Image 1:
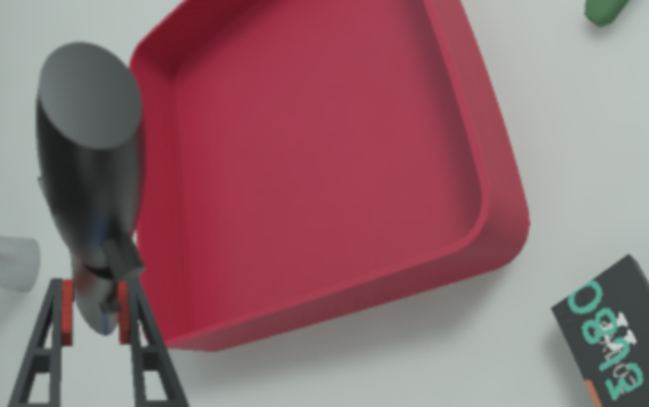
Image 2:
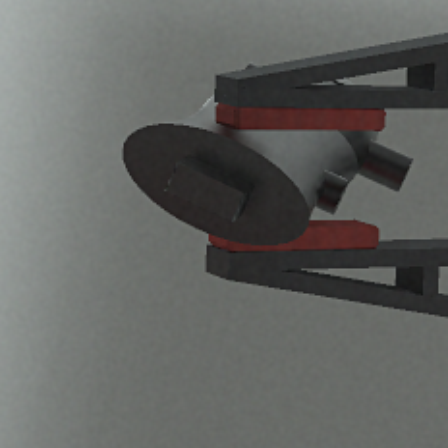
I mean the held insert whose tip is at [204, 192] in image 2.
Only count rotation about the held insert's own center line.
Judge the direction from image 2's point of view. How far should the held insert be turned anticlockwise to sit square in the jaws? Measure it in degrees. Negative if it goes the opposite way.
+21

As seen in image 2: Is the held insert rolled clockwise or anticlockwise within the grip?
clockwise

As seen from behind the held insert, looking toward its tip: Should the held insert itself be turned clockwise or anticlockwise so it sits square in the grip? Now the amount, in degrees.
21 degrees clockwise

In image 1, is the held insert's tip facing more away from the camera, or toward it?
away
